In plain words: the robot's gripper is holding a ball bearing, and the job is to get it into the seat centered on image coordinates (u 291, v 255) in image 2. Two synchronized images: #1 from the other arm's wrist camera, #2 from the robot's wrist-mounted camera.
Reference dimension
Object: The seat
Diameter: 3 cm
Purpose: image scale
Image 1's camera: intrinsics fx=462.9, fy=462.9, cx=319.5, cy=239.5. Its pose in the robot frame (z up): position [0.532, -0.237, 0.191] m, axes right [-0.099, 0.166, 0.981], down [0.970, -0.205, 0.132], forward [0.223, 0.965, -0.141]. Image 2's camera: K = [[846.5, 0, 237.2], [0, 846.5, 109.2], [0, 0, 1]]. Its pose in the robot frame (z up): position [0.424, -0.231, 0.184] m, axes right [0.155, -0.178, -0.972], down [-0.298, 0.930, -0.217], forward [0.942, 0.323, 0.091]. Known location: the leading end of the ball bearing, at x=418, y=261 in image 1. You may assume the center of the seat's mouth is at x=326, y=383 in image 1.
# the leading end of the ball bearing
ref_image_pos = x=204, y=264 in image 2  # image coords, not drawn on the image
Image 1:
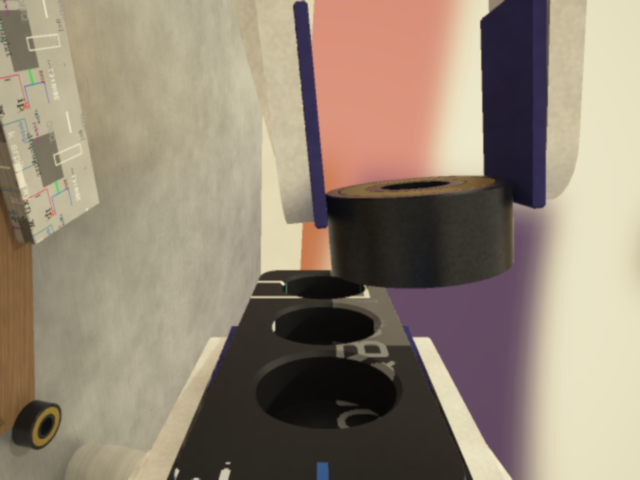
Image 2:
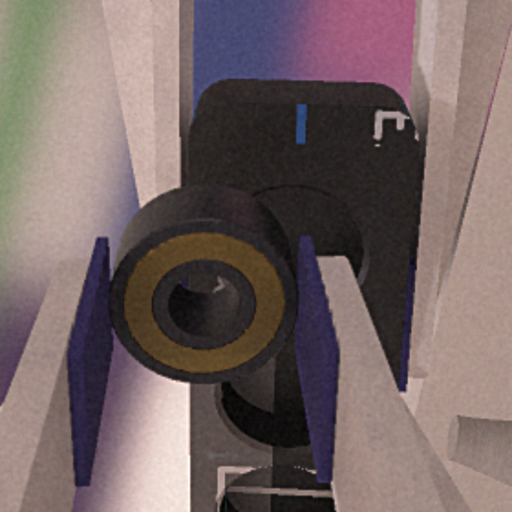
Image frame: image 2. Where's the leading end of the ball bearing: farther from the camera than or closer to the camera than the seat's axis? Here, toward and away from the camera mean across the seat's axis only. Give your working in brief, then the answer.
Image 2: leading end at x=204, y=264, seat at x=291, y=255
Image 1: leading end at x=418, y=261, seat at x=326, y=383
Let g be the gap along the axis, d the offset away from image 2's camera, and s the offset to the right in image 2
s ≈ -16.3 mm
In image 2 it looks 1.5 mm out along the axis: 0.47 g + 0.88 d + 0.08 s = 1.5
In image 1 it looks 20.0 mm out along the axis: 0.87 g + 0.49 d + 0.02 s = 20.0
Solving: g = 30.8 mm, d = -13.3 mm
Final answer: Closer
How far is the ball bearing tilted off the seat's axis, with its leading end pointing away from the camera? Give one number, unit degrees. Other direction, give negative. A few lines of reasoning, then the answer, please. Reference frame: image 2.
If it were straight, the ball bearing would be seen about 29° from end-on
It's seen about 29° from end-on
Its tail end leans 29 - 29 = 0°
Final answer: 0
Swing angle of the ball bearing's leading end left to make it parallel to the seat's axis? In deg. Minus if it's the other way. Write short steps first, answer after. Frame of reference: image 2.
Leading end at x=204, y=264
10 mm back along its center line: x=204, y=295
If it were straight, that would be at x=198, y=294
The difference has a component of 5.9 px right
At about 6.28 px/mm, that's 5.9 / 6.28 = 0.9 mm
Its tail end leans asin(0.9 / 10) = 5° that way, so its leading end points left
Final answer: -5
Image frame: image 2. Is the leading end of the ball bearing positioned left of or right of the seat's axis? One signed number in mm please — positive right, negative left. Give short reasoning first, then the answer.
Leading end at x=204, y=264, seat at x=291, y=255
Gap along the axis ≈ 30.7 mm
Pushed straight in, it lands at x=218, y=190
Its miss has a component of 78.7 px left
Scale that way ≈ 4.84 px/mm
Offset = 78.7 / 4.84 = 16.3 mm
Final answer: -16.3
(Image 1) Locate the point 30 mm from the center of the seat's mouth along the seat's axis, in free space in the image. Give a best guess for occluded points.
x=326, y=246
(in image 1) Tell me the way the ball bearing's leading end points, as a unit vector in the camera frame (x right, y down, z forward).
[0.09, 0.98, 0.20]
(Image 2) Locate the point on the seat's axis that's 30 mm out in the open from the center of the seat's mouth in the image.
x=292, y=337
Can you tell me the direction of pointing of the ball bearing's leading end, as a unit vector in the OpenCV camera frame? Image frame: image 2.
[-0.04, -0.33, 0.94]
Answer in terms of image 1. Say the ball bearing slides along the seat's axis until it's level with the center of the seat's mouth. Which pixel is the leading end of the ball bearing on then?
x=411, y=422
